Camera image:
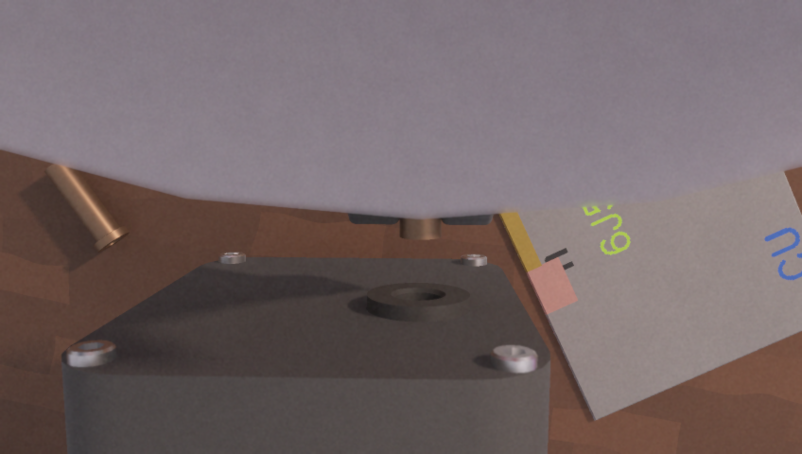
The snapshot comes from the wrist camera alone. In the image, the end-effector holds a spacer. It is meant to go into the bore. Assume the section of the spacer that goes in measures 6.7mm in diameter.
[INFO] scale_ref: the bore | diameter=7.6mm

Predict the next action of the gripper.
It's lined up and straight, so guide it straight in.
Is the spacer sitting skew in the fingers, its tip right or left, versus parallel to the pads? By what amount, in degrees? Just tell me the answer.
0.3 deg right
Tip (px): [420, 236]
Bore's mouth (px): [418, 293]
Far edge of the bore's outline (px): [418, 288]
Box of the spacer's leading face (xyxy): [399, 233, 441, 239]
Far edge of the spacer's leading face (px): [420, 233]
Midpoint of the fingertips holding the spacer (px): [420, 199]
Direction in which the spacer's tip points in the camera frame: [0.00, 0.99, 0.14]
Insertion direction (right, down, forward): [0.00, 0.99, 0.14]
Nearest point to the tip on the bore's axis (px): [418, 236]
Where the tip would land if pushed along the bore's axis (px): [420, 293]
